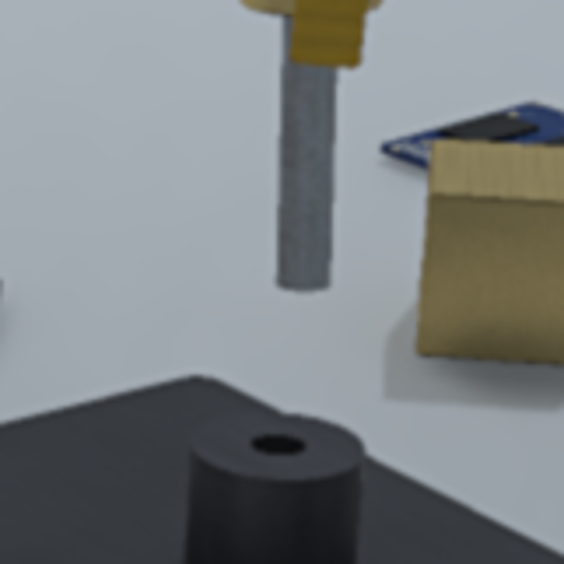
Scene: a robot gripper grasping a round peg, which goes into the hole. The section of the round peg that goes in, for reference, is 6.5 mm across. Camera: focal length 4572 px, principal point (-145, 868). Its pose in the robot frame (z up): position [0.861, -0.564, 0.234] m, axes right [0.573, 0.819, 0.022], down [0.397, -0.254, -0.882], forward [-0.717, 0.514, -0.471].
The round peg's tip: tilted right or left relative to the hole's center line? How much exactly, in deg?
Right, 2°

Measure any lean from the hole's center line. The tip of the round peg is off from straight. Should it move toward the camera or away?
away

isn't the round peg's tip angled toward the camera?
yes

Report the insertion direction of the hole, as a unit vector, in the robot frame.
[0.00, 0.00, -1.00]

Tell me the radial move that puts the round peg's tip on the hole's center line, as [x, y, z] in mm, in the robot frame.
[0.4, -2.5, 0.0]

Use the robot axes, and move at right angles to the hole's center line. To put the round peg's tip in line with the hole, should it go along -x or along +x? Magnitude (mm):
+x, 0.4 mm

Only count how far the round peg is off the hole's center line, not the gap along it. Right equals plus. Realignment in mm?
-1.6 mm

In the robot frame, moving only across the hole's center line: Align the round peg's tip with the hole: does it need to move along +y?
No

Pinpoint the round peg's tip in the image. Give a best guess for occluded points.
(303, 285)

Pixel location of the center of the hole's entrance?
(278, 445)

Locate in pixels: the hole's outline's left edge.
(249, 443)

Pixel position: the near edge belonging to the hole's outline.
(277, 456)

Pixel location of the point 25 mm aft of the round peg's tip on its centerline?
(309, 73)

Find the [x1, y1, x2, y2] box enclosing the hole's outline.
[249, 434, 306, 456]

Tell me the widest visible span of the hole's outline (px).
57 px

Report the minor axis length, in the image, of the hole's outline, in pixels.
22 px

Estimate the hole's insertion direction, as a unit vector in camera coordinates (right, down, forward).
[-0.02, 0.88, 0.47]

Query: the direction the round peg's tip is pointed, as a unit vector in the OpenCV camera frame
[0.01, 0.93, 0.38]

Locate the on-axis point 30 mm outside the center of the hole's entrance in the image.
(295, 204)

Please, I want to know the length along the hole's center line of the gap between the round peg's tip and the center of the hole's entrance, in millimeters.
19.5 mm

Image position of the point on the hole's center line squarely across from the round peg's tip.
(289, 290)

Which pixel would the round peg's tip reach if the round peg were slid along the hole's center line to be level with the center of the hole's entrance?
(292, 439)
